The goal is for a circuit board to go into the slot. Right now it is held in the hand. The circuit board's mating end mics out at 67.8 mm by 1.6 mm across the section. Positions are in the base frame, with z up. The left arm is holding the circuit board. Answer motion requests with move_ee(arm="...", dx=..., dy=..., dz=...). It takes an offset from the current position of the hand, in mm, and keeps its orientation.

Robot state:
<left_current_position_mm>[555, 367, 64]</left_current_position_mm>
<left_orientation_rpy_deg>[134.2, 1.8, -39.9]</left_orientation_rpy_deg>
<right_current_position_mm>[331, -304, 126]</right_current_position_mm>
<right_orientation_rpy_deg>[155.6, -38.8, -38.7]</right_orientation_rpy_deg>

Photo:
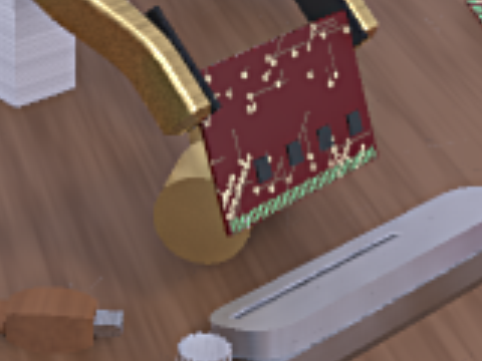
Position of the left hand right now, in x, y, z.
[555, 367, 64]
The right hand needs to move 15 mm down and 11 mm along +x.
move_ee(arm="right", dx=11, dy=0, dz=-15)
